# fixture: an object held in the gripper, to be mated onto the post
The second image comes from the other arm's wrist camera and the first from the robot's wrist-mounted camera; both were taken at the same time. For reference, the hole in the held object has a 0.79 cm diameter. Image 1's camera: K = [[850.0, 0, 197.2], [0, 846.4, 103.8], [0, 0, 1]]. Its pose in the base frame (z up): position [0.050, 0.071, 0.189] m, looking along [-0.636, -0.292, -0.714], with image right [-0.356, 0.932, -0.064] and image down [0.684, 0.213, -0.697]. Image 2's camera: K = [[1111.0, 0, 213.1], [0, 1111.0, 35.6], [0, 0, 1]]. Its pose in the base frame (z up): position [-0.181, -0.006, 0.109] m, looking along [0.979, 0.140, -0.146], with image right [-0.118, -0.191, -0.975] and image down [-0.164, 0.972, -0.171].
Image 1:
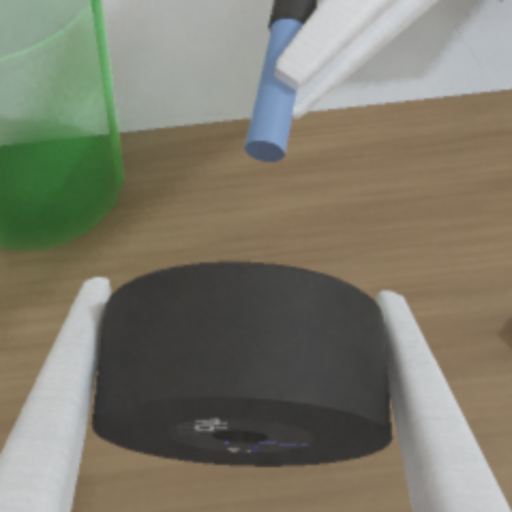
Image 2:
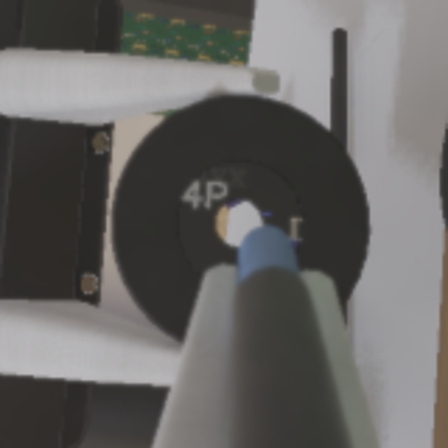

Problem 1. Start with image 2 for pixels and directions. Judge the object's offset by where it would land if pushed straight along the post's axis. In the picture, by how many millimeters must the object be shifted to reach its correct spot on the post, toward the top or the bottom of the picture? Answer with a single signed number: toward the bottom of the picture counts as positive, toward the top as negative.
-1.6 mm
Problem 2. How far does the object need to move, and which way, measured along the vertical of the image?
1.6 mm toward the top
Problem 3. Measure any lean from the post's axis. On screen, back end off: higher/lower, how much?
Lower, 10°
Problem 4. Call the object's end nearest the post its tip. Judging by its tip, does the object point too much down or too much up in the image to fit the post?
up
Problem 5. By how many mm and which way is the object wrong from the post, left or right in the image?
3.4 mm left
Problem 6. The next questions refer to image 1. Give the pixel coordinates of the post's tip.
(264, 151)
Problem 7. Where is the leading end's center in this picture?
(242, 314)
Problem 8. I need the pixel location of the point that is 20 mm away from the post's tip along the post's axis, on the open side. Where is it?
(243, 255)
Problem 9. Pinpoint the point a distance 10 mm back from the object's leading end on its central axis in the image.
(241, 380)
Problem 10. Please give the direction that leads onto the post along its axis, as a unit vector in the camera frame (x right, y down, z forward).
[0.22, -0.81, 0.54]
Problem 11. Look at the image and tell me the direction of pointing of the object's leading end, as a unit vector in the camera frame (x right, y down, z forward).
[0.05, -0.83, 0.55]
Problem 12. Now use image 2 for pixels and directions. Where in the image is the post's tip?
(266, 252)
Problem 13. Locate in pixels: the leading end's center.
(240, 223)
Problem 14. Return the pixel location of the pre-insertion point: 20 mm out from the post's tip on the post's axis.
(262, 225)
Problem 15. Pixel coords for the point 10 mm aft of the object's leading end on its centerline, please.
(239, 223)
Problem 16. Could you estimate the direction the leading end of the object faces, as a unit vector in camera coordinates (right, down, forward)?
[-0.01, -0.16, -0.99]
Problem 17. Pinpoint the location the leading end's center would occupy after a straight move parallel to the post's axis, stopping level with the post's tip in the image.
(240, 264)
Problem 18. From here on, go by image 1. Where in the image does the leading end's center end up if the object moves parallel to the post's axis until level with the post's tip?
(276, 143)
